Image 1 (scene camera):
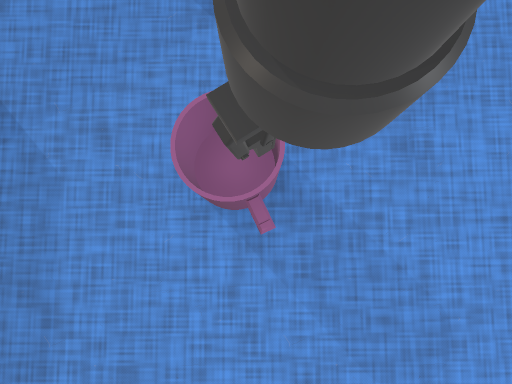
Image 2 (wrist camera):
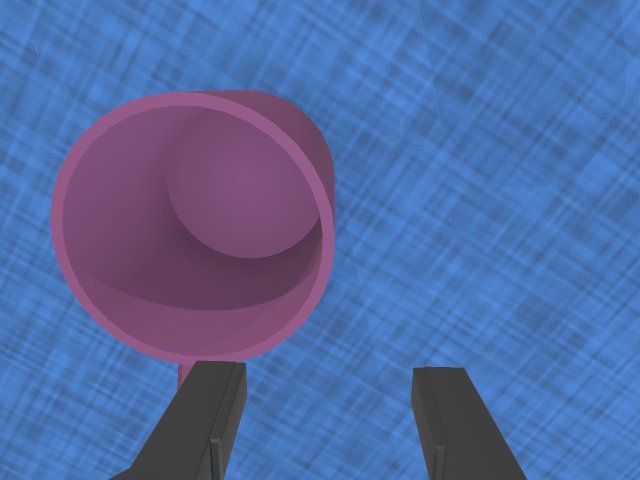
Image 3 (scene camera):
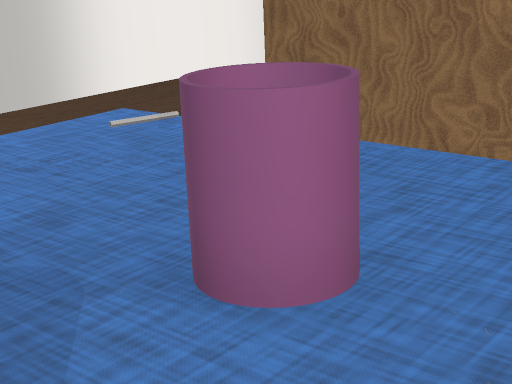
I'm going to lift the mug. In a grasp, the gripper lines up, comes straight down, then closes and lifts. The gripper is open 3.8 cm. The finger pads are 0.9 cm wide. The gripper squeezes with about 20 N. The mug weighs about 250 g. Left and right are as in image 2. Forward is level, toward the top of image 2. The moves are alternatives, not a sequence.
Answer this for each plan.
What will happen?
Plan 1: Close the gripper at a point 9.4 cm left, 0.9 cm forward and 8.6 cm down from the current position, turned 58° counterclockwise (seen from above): A finger hits the mug on the way in.
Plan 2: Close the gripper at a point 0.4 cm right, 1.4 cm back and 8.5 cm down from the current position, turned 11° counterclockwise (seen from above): A finger hits the mug on the way in.
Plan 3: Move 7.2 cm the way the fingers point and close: It's held firmly, and lifts cleanly.
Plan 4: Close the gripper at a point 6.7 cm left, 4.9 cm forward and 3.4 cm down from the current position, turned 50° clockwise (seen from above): The fingers miss it, and close on air.
